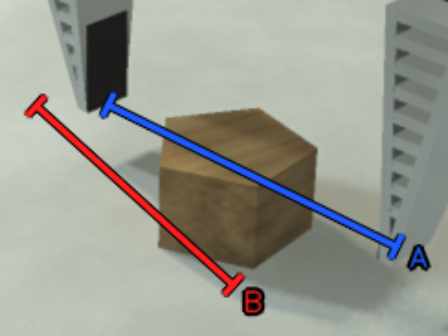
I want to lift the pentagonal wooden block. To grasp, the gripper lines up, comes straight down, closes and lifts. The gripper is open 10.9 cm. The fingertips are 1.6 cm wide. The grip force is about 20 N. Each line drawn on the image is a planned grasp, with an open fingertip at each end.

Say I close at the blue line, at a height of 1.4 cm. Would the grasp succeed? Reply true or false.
true
